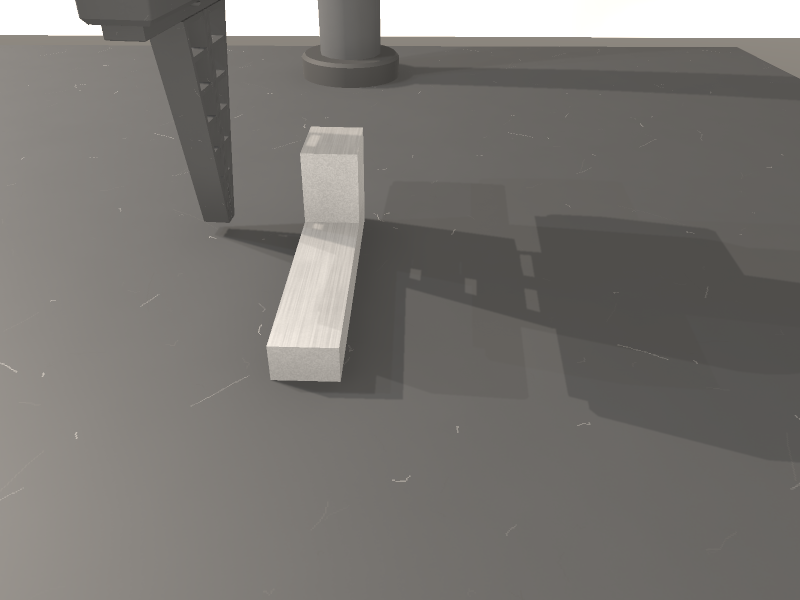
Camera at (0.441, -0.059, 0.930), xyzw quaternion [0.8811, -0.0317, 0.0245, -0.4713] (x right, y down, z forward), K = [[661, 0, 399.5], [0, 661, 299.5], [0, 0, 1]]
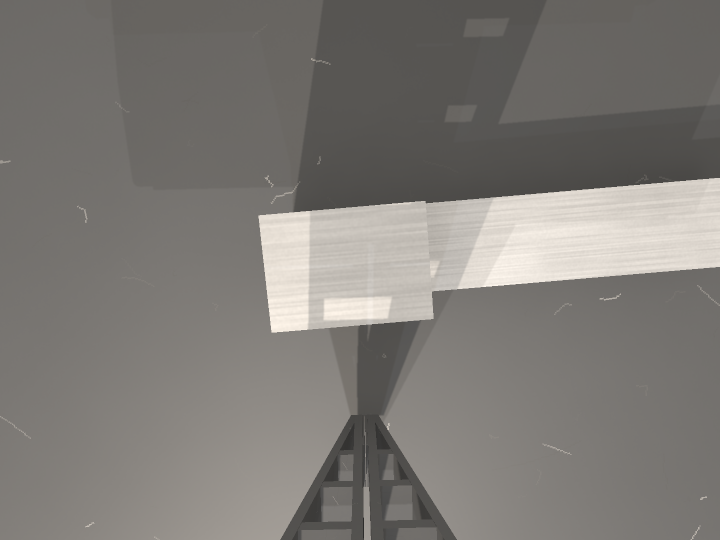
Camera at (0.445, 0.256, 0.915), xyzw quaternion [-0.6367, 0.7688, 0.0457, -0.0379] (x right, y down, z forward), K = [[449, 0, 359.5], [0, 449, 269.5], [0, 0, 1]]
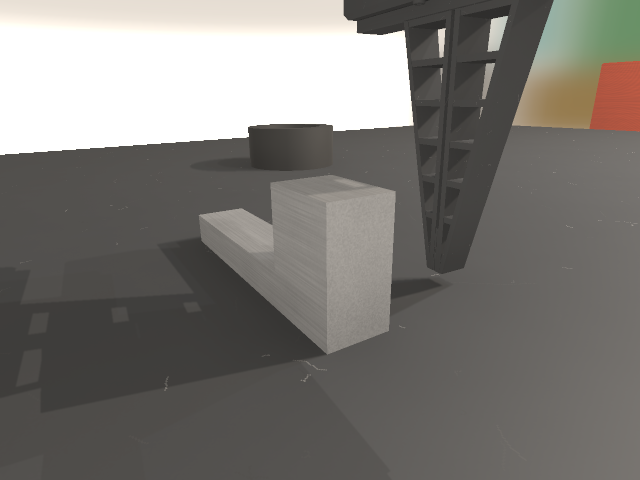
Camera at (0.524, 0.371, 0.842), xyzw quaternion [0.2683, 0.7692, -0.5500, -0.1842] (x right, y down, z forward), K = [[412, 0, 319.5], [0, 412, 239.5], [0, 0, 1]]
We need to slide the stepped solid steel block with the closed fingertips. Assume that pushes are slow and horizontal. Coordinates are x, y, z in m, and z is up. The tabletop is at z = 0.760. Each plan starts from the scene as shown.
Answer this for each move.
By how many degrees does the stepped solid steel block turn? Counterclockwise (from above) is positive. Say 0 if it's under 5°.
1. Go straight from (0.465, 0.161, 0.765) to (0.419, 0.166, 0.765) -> -17
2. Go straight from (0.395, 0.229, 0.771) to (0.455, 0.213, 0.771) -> 37
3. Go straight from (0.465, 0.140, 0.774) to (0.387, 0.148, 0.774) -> -29
